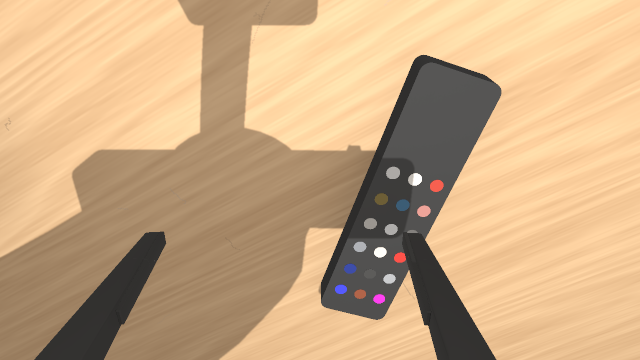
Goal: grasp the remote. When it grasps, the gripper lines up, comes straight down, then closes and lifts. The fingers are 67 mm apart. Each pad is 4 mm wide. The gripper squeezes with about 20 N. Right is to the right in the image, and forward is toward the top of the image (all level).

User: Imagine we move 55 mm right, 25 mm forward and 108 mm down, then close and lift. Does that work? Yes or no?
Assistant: No

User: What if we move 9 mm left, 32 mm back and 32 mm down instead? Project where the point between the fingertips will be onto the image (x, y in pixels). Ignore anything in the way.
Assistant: (269, 257)

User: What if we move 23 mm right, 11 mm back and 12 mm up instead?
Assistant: (367, 295)

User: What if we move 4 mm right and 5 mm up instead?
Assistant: (298, 248)

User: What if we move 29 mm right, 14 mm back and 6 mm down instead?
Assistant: (380, 264)

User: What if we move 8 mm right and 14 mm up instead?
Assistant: (310, 270)

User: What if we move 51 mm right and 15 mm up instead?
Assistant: (481, 272)

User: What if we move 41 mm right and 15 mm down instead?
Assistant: (419, 209)

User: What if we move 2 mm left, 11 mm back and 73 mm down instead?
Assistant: (291, 162)
